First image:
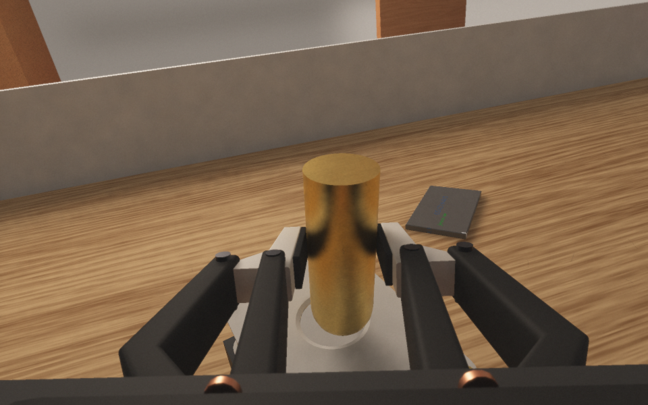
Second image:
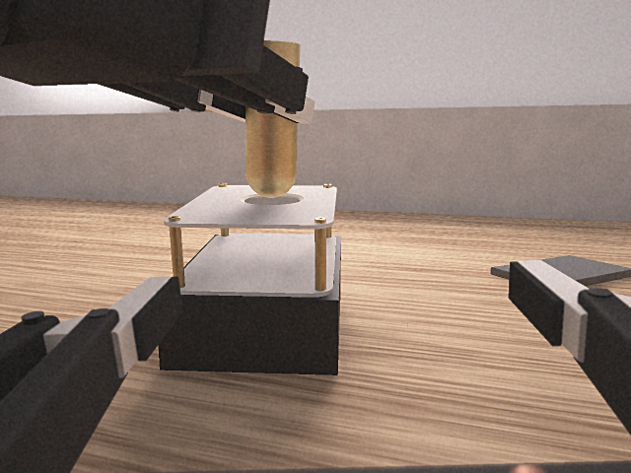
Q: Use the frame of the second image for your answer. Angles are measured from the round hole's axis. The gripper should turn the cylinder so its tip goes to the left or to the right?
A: So the tip goes to the right.

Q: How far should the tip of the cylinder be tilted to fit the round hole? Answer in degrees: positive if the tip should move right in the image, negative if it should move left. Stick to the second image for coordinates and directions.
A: +2.3°

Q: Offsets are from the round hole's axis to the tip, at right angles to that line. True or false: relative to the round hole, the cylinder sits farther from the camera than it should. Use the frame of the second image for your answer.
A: False

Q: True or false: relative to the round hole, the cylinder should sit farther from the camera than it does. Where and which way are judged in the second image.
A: True

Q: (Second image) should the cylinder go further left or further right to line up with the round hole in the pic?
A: further right
